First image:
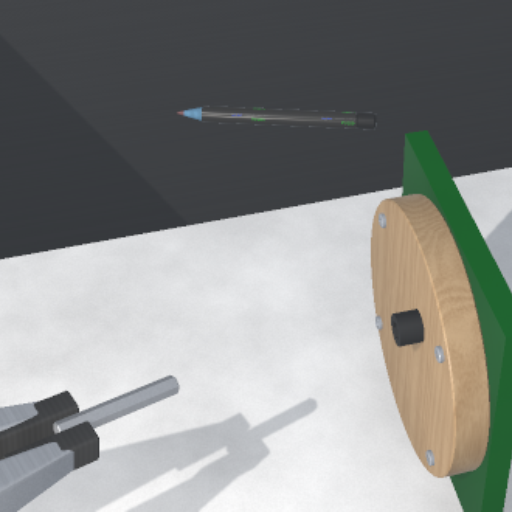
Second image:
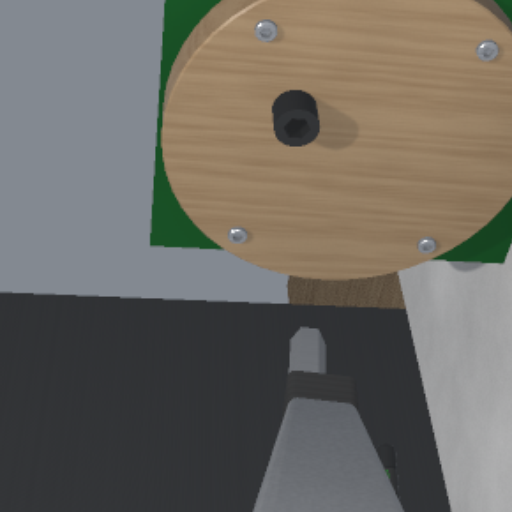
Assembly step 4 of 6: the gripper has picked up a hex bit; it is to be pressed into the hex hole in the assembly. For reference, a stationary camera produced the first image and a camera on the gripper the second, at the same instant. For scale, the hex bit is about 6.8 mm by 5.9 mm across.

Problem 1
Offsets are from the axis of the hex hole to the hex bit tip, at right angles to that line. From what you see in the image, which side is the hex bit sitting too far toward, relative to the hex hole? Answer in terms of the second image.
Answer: The left

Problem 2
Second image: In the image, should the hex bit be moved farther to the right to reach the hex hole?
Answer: Yes

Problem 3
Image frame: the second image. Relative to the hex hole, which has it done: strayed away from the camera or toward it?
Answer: toward

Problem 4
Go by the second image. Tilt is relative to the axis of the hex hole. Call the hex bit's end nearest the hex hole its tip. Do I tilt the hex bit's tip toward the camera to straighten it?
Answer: Yes.
